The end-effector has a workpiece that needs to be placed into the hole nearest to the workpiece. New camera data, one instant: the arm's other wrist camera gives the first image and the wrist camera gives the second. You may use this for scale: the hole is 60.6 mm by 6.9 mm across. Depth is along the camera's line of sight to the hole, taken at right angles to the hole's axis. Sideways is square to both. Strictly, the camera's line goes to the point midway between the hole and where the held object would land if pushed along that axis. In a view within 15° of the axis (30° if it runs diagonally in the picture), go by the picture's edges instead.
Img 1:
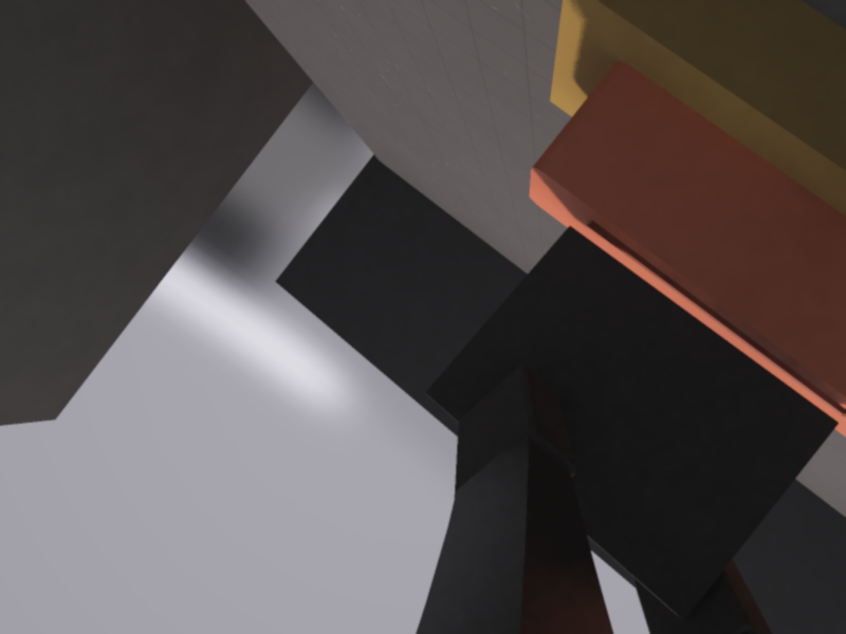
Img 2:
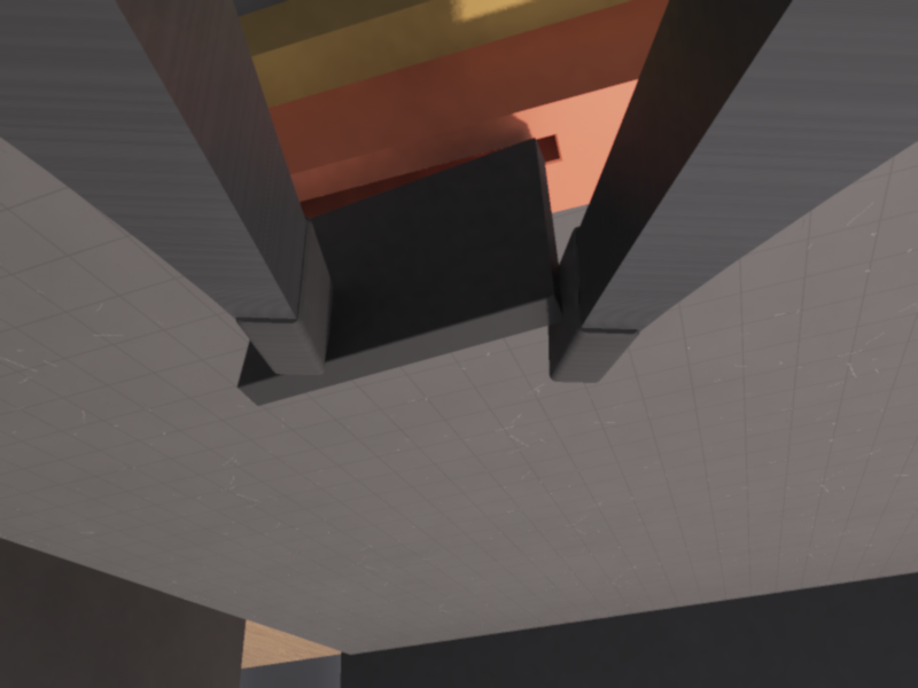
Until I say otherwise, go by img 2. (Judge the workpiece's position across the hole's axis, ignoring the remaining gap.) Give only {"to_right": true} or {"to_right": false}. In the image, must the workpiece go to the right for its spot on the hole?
{"to_right": true}

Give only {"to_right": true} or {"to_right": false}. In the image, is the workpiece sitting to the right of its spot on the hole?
{"to_right": false}

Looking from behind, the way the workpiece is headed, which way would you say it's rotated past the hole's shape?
Counterclockwise.

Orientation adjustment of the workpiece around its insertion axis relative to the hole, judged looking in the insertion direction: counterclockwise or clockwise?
clockwise

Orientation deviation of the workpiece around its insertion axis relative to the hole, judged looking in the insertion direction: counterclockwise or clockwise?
counterclockwise

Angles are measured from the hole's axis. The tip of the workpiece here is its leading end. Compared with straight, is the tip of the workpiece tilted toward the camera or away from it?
The tip is tilted 7° away from the camera.

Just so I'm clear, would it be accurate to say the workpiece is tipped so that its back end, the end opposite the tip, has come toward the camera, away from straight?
Yes

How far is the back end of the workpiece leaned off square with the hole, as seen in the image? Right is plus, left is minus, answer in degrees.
-4°

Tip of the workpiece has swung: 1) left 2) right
2

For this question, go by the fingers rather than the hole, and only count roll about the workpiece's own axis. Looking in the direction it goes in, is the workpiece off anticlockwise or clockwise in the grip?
anticlockwise

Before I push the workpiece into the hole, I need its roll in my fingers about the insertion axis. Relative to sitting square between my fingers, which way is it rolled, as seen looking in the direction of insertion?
Counterclockwise

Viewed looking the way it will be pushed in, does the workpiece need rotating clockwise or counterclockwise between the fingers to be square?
clockwise
